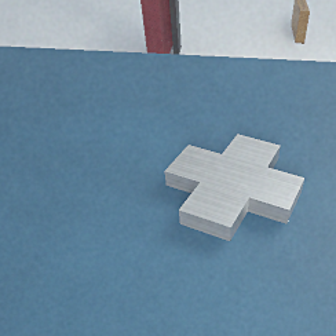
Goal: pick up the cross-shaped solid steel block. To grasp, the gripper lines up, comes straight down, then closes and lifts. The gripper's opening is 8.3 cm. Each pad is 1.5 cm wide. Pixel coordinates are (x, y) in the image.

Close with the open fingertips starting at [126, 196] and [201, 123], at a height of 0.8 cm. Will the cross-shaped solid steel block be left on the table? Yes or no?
Yes
